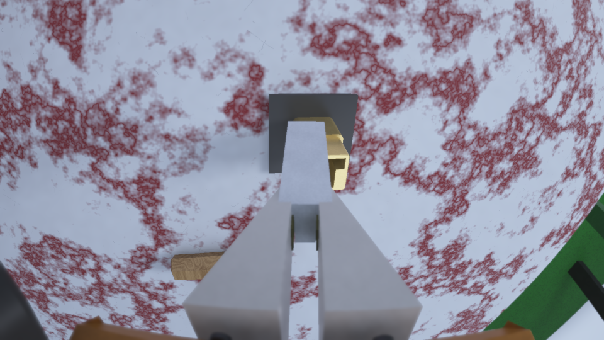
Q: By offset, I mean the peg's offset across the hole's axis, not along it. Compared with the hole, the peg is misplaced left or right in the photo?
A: Left

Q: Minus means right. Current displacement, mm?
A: 4 mm

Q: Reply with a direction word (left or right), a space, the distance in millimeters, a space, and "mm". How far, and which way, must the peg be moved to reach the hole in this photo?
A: right 4 mm

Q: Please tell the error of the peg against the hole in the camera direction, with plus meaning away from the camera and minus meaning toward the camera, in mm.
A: -34 mm

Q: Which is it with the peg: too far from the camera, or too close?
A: Too close to the camera, 34 mm.

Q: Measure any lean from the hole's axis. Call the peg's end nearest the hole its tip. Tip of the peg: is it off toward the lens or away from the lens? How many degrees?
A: Away from the lens, 4°

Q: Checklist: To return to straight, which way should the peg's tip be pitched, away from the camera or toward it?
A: The tip should be pitched 4° toward the camera.

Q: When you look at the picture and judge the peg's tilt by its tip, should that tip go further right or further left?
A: The tip should go further left.
